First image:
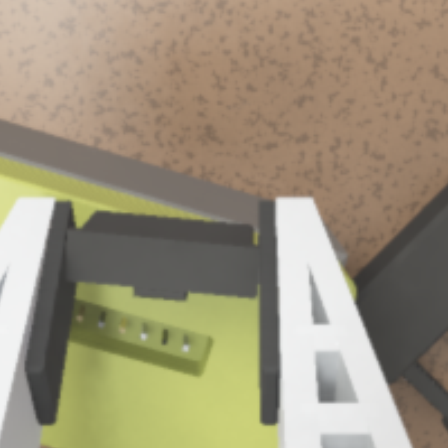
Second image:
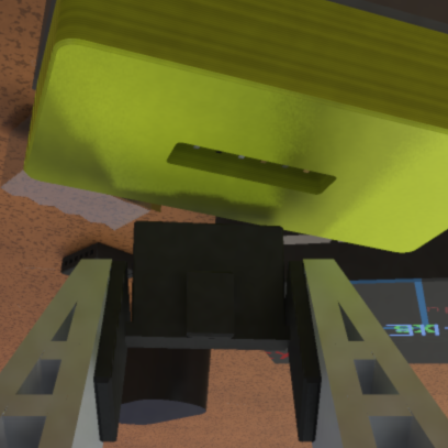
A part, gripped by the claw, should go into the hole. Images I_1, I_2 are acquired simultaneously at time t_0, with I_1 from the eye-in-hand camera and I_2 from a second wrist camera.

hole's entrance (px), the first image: (132, 336)
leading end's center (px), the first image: (172, 237)
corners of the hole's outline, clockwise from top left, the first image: (61, 294), (215, 337), (202, 378), (49, 336)
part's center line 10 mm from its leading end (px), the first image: (166, 252)
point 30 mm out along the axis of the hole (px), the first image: (123, 422)
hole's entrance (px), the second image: (251, 169)
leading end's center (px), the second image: (207, 229)
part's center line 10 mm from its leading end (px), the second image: (207, 296)
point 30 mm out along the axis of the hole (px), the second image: (237, 401)
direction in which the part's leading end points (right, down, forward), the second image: [0.00, -0.95, 0.30]
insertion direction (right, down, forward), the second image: [0.07, -0.94, 0.33]
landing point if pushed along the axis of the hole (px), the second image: (208, 213)
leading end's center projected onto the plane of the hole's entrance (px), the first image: (172, 233)

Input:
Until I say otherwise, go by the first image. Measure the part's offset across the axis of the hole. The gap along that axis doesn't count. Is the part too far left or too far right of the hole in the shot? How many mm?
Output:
Right, 5.5 mm

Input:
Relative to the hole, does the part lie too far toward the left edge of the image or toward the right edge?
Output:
It lies too far toward the right edge.

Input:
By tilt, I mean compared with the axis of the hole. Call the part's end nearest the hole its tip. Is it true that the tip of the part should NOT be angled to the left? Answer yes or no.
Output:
no

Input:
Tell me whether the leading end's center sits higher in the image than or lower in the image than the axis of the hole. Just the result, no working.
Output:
higher

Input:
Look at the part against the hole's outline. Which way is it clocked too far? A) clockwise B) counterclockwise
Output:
B

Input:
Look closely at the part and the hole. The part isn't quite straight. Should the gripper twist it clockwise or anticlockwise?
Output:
clockwise

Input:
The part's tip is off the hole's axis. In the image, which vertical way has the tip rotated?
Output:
Down

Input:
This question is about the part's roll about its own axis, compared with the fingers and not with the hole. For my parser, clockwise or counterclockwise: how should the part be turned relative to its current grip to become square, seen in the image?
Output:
counterclockwise

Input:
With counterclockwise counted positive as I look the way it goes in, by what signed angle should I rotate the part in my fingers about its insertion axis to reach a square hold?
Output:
5.6°

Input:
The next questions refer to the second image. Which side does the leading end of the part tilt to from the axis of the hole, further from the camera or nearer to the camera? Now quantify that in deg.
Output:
1.5° nearer
